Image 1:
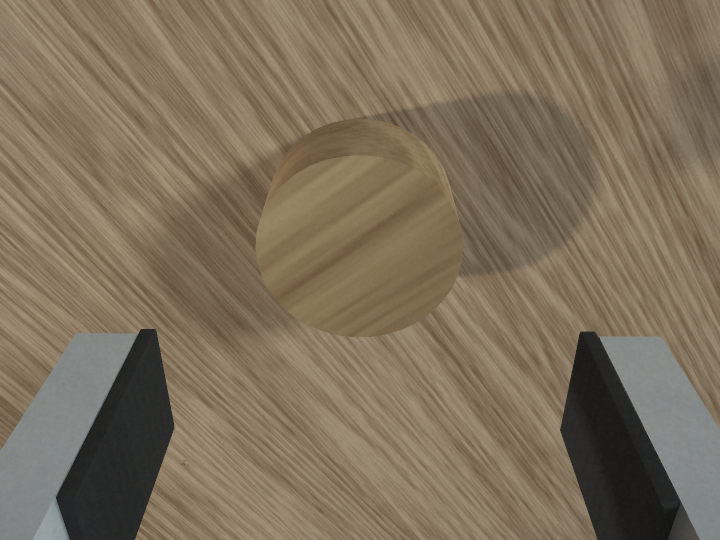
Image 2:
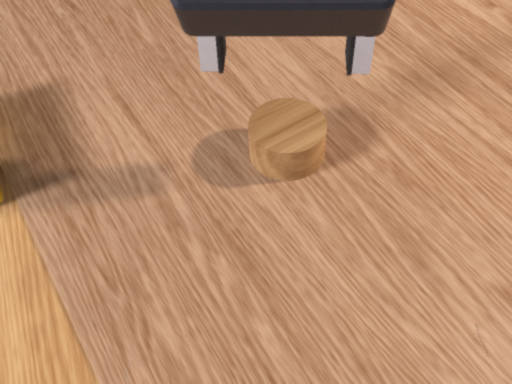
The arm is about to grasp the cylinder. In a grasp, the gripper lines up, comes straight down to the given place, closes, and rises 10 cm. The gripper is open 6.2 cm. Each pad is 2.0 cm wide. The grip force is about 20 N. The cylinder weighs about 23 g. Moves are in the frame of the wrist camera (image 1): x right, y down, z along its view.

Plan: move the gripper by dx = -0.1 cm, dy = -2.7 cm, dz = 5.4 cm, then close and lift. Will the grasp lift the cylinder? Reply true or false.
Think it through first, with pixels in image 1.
Open fingertips: [227, 228] and [492, 229]
Their height above the table: 1.2 cm
Way in: clear.
The fingers overlap it by 1.1 cm from their tips.
Width at the pads: 4.5 cm
Once gripped, the pads press on it head-on.
Weight: about 23 g
Center of mass: [359, 229], 0.0 cm horizontally from the middle of where it's gripped
The pads can hold that.
Answer: true
